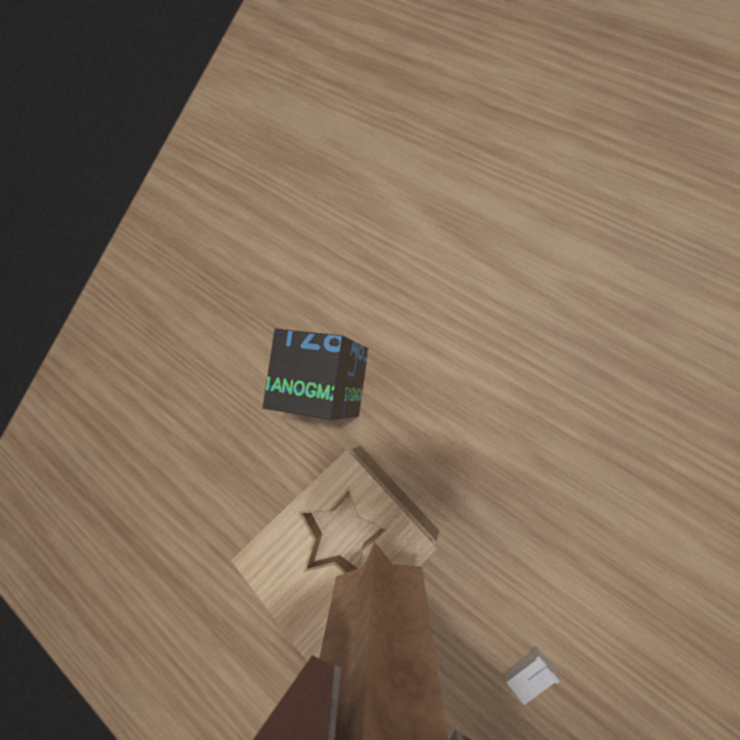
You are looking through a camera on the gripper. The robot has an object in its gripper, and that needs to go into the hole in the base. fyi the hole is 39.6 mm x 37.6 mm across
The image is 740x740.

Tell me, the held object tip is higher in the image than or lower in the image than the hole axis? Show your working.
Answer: Tip at [380, 582], hole at [339, 535]
Gap along the axis ≈ 26.0 mm
Pushed straight in, it lands at [382, 569]
Its miss has a component of 33.2 px down in the image
Scale that way ≈ 2.39 px/mm
Offset = 33.2 / 2.39 = 13.9 mm
So: lower
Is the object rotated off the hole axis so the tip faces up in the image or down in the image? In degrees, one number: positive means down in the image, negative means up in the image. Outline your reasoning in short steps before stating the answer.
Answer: Tip at [380, 582]
50 mm back along its center line: [378, 704]
If it were straight, that would be at [377, 626]
The difference has a component of 84.9 px down in the image
At about 4.51 px/mm, that's 84.9 / 4.51 = 18.8 mm
Its tail end leans asin(18.8 / 50) = 22° that way, so its tip points up in the image
So: -22
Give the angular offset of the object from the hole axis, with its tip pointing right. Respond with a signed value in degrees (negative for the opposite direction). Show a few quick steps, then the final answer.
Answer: Tip at [380, 582]
50 mm back along its center line: [378, 704]
If it were straight, that would be at [377, 626]
The difference has a component of 0.1 px left
At about 3.82 px/mm, that's 0.1 / 3.82 = 0.0 mm
Its tail end leans asin(0.0 / 50) = 0° that way
So: 0
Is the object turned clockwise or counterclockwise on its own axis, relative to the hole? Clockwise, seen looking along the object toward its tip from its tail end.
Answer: counterclockwise
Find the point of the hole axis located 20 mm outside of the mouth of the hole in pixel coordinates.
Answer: [333, 541]
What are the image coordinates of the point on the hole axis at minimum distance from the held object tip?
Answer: [331, 543]
